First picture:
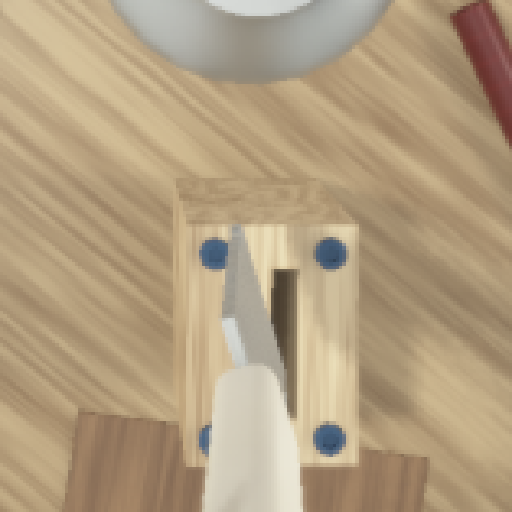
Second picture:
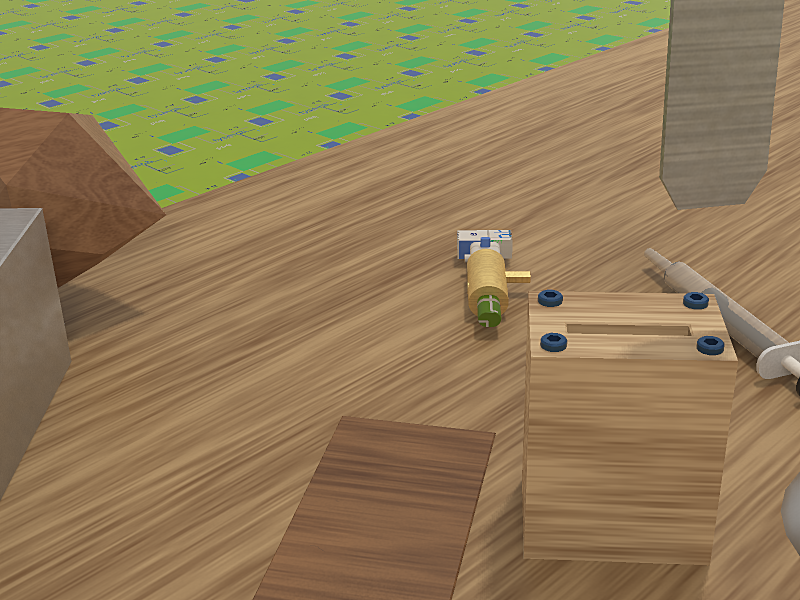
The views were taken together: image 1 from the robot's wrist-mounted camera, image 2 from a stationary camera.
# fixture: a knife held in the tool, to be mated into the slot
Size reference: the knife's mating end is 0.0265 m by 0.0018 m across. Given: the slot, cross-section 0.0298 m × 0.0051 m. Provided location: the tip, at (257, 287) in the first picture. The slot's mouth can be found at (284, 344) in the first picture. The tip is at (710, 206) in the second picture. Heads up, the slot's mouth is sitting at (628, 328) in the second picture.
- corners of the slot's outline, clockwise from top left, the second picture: (566, 322), (688, 324), (692, 334), (567, 332)
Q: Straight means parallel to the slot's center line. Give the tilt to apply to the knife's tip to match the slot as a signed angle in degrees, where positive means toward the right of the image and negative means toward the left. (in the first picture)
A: -6°
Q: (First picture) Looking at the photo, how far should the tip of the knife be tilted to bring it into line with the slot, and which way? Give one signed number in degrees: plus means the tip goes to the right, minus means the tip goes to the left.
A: -6°
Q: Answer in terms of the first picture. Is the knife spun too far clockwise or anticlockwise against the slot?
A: anticlockwise
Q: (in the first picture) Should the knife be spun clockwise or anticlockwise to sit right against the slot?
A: clockwise
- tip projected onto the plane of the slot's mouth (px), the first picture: (242, 253)
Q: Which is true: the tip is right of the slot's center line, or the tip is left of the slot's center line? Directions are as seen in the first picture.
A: left
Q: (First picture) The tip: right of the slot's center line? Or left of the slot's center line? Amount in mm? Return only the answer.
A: left, 8 mm
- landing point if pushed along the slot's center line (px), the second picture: (698, 313)
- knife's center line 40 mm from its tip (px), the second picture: (725, 35)
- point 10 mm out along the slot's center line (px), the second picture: (631, 292)
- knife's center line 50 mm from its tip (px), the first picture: (257, 369)
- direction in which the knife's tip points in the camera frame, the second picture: [0.02, 0.93, 0.38]
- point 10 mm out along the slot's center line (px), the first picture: (290, 358)
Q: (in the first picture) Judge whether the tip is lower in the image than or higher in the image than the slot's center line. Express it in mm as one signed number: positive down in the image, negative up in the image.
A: -18
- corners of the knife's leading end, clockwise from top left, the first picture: (241, 241), (246, 240), (274, 332), (269, 334)
